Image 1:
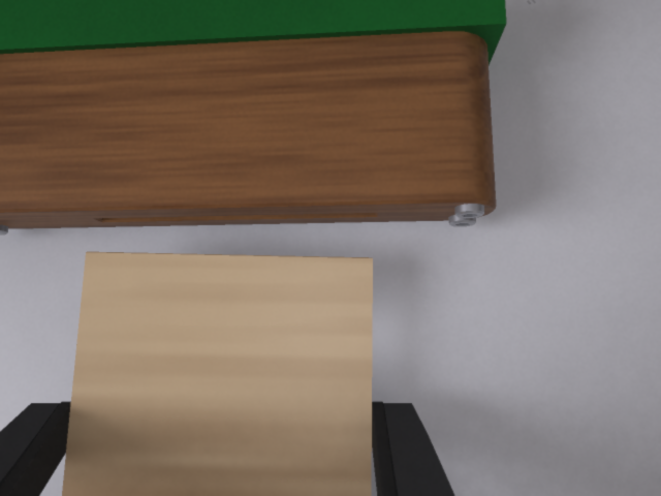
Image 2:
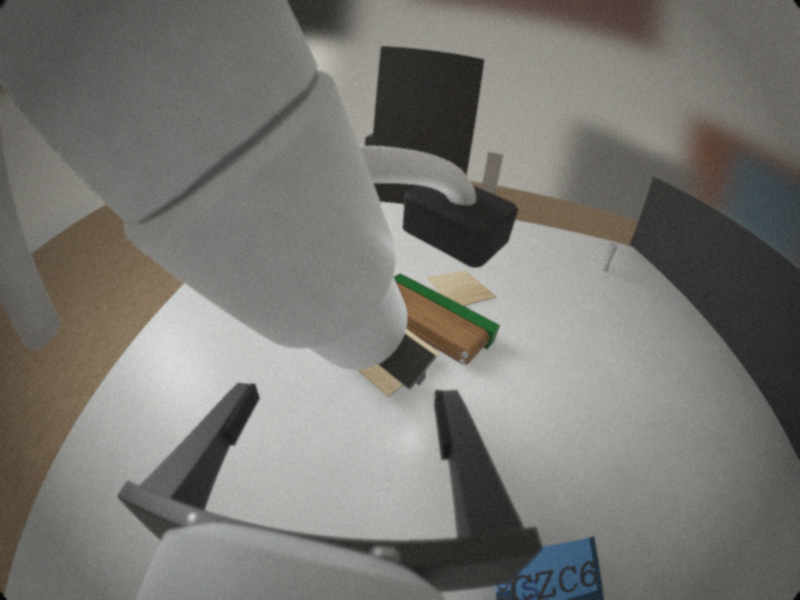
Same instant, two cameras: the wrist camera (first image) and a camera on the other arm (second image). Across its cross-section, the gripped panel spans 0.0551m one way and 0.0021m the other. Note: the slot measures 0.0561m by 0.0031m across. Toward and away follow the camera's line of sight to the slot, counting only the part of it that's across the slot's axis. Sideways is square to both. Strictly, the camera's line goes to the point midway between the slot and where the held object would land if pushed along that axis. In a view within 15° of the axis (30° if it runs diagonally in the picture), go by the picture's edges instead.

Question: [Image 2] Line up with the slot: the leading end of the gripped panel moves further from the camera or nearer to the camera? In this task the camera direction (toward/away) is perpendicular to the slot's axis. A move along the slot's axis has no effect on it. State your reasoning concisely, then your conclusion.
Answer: Image 2: leading end at [412, 334], slot at [418, 331]
Image 1: leading end at [230, 255], slot at [234, 217]
Let g be the gap along the axis, d the offset away from image 2's camera, and s the offset downward in image 2
s ≈ -0.9 mm
In image 2 it looks 5.1 mm out along the axis: 0.76 g + 0.65 d = 5.1
In image 1 it looks 7.3 mm out along the axis: 0.98 g + 0.21 d + 0.06 s = 7.3
Solving: g = 7.8 mm, d = -1.2 mm
Answer: further
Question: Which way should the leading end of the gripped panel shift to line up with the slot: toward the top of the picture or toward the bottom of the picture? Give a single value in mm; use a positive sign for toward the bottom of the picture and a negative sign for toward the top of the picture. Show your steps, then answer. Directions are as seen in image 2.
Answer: Leading end at [412, 334], slot at [418, 331]
Gap along the axis ≈ 7.8 mm
Pushed straight in, it lands at [418, 330]
Its miss has a component of 1.0 px toward the top of the picture
Scale that way ≈ 1.21 px/mm
Offset = 1.0 / 1.21 = 0.8 mm
Answer: 0.8
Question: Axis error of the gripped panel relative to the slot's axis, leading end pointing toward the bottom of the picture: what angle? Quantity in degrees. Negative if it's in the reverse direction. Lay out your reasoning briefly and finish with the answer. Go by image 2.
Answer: Leading end at [412, 334]
50 mm back along its center line: [367, 366]
If it were straight, that would be at [369, 366]
The difference has a component of 1.2 px toward the top of the picture
At about 1.41 px/mm, that's 1.2 / 1.41 = 0.9 mm
Its rear end leans asin(0.9 / 50) = 1° that way, so its leading end points toward the bottom of the picture
Answer: 1
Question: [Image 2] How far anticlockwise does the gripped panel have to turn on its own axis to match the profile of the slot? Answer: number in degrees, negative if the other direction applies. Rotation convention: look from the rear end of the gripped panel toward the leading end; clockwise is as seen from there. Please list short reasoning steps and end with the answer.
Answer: Across its leading end, its midline runs from [388, 316] to [438, 353]
Matched to the slot, that would run from [387, 318] to [439, 351]
So it's rolled about 5° clockwise
Answer: 5
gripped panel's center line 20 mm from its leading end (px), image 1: [224, 360]
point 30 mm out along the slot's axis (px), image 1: [229, 372]
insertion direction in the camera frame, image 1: [0.00, -0.99, 0.17]
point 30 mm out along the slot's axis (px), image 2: [394, 349]
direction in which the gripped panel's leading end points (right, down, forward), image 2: [0.66, -0.39, 0.65]
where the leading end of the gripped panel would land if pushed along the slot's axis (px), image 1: [231, 216]
